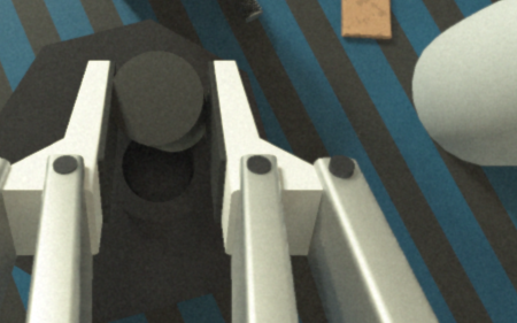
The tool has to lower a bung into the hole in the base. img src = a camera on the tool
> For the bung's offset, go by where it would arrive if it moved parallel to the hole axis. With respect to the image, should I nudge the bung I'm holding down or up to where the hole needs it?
down
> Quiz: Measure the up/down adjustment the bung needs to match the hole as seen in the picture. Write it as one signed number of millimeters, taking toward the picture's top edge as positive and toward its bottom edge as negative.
-12.7 mm
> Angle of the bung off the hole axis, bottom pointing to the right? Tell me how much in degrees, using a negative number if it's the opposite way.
9
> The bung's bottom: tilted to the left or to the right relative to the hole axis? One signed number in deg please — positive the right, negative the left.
9
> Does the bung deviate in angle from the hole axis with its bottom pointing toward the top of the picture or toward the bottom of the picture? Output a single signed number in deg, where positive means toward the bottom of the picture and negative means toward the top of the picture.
0
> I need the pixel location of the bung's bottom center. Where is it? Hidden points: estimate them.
(173, 116)
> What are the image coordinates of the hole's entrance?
(158, 165)
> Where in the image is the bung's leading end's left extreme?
(138, 116)
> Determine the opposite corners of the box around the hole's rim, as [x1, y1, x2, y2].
[121, 128, 194, 202]
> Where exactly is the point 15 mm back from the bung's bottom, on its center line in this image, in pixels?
(164, 106)
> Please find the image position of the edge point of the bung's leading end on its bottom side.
(173, 151)
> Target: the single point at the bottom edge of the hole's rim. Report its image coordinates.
(158, 202)
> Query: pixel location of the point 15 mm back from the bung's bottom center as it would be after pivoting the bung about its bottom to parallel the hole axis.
(174, 107)
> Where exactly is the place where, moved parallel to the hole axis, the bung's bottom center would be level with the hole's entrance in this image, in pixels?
(172, 120)
